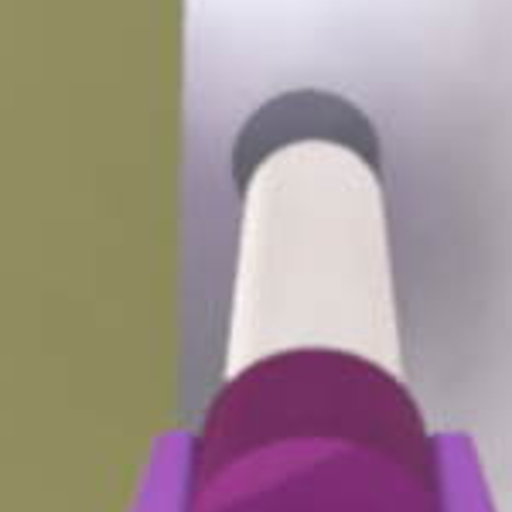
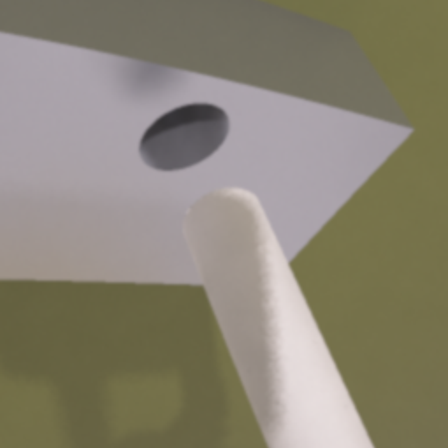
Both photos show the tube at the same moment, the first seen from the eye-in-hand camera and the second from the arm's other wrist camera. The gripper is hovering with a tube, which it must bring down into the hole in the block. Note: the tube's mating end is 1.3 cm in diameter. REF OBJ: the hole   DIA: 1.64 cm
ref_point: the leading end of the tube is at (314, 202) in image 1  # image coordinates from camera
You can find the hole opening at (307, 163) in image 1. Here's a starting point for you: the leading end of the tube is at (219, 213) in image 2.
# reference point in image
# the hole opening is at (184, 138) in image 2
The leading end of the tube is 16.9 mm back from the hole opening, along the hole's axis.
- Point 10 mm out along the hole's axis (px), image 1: (310, 186)
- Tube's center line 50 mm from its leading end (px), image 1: (314, 434)
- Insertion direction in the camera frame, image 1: [-0.04, -0.23, 0.97]
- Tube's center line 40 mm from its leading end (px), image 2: (312, 428)
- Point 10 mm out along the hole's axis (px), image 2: (204, 181)
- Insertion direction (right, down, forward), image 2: [-0.42, -0.84, 0.34]
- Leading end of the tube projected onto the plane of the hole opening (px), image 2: (184, 138)
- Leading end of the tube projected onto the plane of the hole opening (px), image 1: (308, 163)

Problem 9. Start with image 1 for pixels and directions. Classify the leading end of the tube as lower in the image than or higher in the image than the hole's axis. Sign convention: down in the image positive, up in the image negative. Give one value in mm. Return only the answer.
-0.1

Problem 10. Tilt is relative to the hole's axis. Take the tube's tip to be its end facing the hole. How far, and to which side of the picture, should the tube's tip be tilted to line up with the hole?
2° to the left

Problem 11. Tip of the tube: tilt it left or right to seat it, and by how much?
Left by 2°

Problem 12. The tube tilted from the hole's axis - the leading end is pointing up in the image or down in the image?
Up

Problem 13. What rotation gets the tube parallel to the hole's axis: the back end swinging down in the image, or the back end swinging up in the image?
Up

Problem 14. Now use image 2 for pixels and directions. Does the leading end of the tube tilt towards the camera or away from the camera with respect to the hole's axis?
Away

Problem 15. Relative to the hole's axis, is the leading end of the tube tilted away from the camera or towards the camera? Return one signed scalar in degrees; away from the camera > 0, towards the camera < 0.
5
